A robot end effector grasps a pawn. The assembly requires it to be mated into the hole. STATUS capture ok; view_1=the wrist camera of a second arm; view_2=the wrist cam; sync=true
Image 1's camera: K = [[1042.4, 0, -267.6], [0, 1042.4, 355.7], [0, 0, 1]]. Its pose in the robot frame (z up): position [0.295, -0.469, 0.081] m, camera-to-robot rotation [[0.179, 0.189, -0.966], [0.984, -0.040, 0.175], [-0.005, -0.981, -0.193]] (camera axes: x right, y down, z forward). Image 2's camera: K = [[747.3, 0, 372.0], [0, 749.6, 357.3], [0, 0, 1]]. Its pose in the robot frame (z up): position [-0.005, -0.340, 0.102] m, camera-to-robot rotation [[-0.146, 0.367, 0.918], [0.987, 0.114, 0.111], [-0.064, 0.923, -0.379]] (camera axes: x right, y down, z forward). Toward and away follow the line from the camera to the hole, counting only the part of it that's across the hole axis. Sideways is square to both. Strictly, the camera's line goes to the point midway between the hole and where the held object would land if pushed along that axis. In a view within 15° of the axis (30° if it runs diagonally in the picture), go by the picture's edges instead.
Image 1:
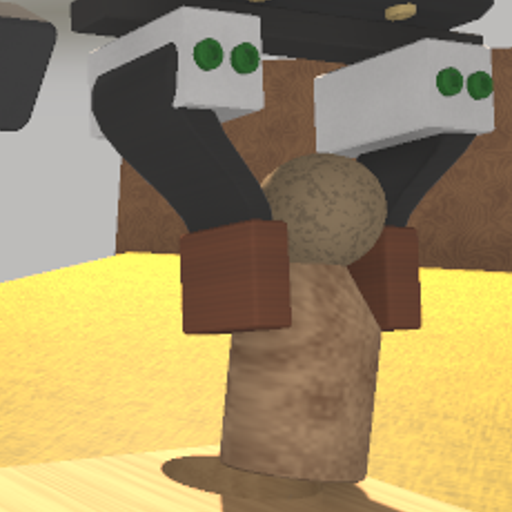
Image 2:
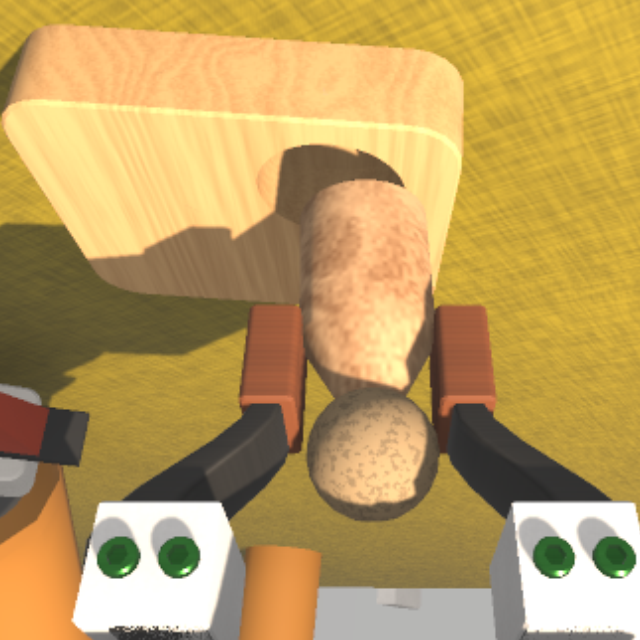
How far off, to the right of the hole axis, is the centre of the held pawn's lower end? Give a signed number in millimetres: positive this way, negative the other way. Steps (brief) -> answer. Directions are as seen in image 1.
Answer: Leading end at [290, 470], hole at [239, 475]
Gap along the axis ≈ 2.2 mm
Pushed straight in, it lands at [289, 481]
Its miss has a component of 49.7 px right
Scale that way ≈ 5.76 px/mm
Offset = 49.7 / 5.76 = 8.6 mm
Answer: 8.6
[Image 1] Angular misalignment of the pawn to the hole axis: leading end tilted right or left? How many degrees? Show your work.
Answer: Leading end at [290, 470]
50 mm back along its center line: [316, 211]
If it were straight, that would be at [316, 210]
The difference has a component of 1.1 px right
At about 6.1 px/mm, that's 1.1 / 6.1 = 0.2 mm
Its rear end leans asin(0.2 / 50) = 0° that way
Answer: 0°
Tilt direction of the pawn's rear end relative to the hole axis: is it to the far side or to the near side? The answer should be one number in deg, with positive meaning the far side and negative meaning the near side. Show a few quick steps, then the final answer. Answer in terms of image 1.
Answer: If it were straight, the pawn would be seen about 75° from end-on
It's seen about 82° from end-on
Its rear end leans 82 - 75 = 7° to the far side, so its leading end points to the near side
Answer: 7
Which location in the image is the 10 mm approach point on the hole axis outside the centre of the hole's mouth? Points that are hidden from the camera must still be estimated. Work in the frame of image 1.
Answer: [244, 426]
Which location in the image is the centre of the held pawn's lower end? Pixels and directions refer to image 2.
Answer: [363, 220]
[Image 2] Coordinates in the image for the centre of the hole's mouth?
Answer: [331, 192]
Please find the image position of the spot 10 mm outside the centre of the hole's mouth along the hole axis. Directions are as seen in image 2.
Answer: [327, 236]
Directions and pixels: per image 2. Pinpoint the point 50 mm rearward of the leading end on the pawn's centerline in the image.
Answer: [372, 456]
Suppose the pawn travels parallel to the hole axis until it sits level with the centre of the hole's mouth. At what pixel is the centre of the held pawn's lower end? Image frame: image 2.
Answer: [363, 211]
